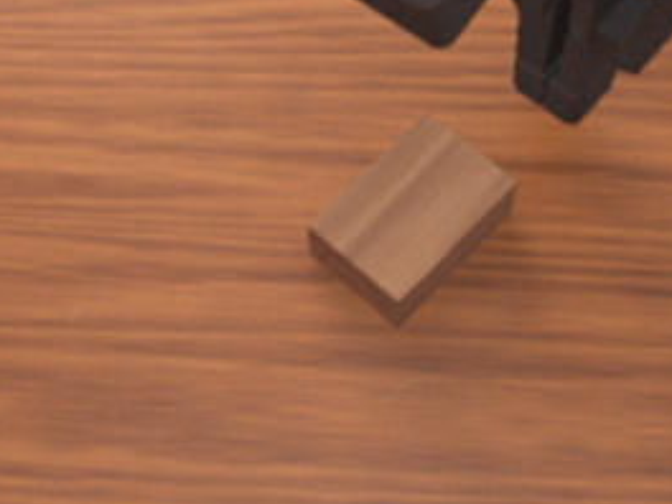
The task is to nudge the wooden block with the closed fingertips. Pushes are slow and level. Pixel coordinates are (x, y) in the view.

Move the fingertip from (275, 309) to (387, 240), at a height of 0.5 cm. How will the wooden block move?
It slides along with almost no turn.
